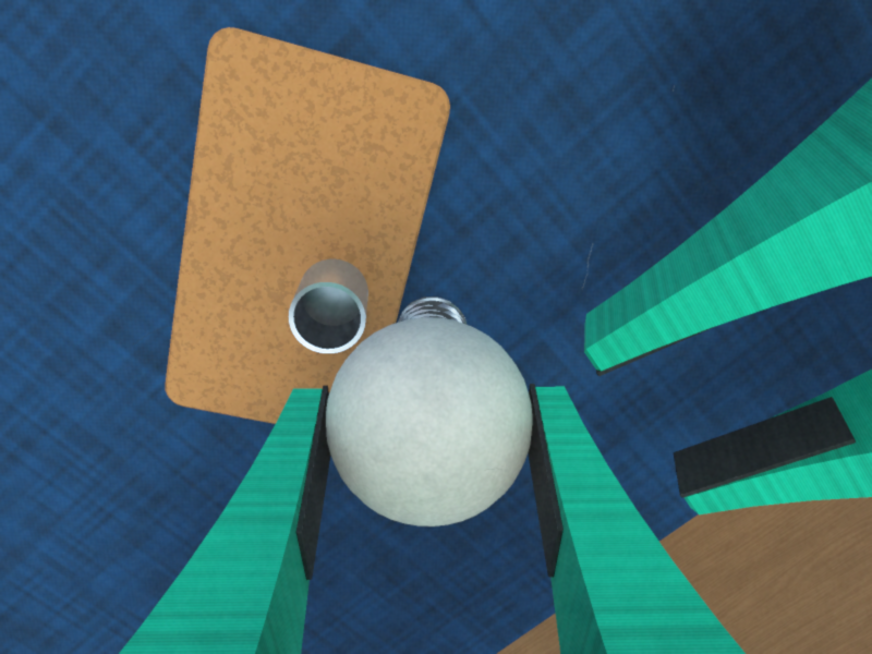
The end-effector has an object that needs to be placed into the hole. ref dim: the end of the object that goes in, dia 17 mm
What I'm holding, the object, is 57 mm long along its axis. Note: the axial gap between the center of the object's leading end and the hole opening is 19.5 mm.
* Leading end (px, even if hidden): (432, 328)
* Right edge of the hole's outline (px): (360, 320)
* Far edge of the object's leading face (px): (429, 357)
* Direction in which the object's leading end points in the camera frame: [0.01, -0.42, 0.91]
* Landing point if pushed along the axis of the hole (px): (427, 300)
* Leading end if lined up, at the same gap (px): (319, 348)
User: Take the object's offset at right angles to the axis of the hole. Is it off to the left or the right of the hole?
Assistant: right
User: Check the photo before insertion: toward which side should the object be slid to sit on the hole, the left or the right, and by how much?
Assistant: The left, 26.0 mm
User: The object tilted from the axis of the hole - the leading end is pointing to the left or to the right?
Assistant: Right
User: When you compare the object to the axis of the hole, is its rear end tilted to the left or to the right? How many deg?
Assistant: 4 degrees left
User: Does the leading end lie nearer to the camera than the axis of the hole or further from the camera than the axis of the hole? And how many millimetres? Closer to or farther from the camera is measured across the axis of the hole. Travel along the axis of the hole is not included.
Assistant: 6.5 mm nearer
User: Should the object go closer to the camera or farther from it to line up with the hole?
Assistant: Farther
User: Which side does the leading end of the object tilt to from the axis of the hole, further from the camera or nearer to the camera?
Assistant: Nearer
